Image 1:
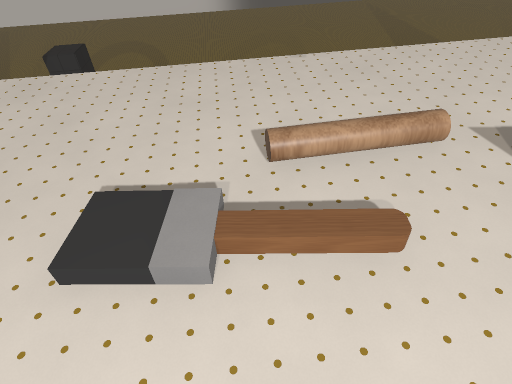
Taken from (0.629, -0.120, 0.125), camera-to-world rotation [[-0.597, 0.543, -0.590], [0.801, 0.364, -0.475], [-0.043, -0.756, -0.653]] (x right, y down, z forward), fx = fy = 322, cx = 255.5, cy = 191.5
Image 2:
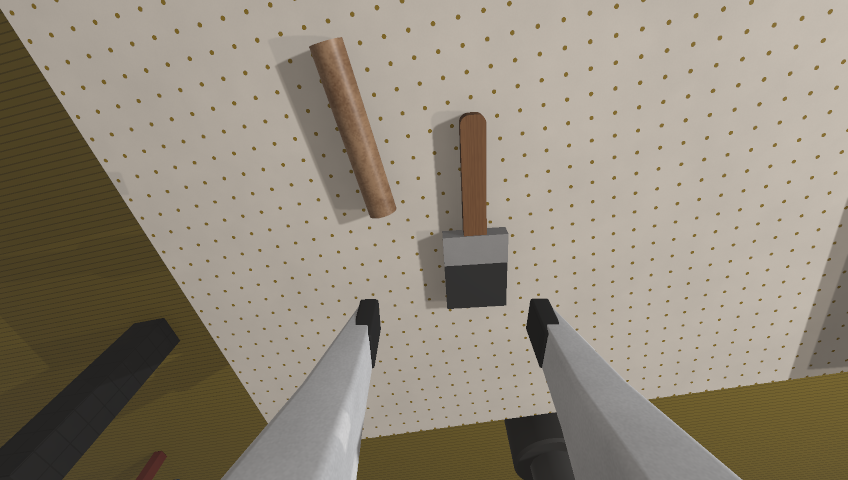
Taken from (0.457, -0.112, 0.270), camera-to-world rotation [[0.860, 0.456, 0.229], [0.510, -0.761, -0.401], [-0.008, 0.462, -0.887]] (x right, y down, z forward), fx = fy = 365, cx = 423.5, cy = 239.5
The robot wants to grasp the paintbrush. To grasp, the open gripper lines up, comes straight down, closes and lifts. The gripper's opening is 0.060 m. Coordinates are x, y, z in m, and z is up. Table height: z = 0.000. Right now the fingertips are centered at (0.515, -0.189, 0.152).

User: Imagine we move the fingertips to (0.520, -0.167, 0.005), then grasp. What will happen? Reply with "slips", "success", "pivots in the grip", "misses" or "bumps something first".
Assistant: success

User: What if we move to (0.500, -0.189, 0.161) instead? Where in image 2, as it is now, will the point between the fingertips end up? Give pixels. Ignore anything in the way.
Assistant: (420, 314)

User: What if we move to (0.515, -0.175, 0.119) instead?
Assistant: (464, 250)

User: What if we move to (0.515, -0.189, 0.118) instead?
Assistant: (449, 269)

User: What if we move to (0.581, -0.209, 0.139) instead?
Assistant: (541, 378)

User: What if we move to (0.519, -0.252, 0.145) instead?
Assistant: (389, 394)

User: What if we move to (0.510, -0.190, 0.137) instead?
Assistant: (439, 289)

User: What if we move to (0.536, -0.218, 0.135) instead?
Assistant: (454, 349)

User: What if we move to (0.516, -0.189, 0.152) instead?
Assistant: (456, 315)
